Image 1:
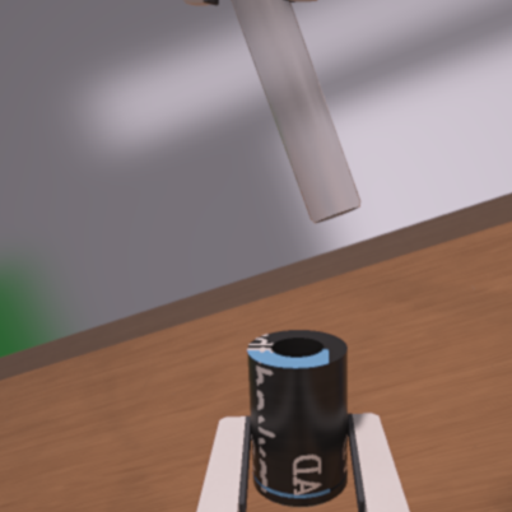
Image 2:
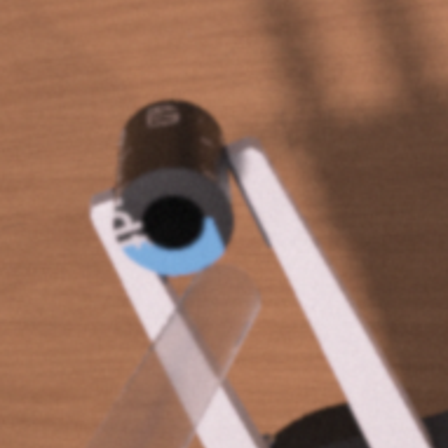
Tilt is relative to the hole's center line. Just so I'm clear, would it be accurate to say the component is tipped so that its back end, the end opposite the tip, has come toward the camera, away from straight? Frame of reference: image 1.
No
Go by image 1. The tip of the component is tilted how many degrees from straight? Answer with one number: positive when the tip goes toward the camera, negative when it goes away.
+6°
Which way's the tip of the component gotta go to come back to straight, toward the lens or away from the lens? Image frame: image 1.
Away
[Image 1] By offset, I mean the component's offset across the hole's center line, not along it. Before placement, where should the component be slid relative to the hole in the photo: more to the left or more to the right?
It should be slid more to the left.
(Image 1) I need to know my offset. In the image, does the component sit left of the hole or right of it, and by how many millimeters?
Right of it, 9 mm
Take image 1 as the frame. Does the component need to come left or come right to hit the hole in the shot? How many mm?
Left, 9 mm
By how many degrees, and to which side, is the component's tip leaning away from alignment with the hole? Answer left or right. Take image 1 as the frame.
19 degrees, right
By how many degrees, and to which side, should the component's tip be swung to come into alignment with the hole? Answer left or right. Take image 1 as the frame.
19 degrees, left
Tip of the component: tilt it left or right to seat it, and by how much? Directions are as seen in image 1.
Left by 19°
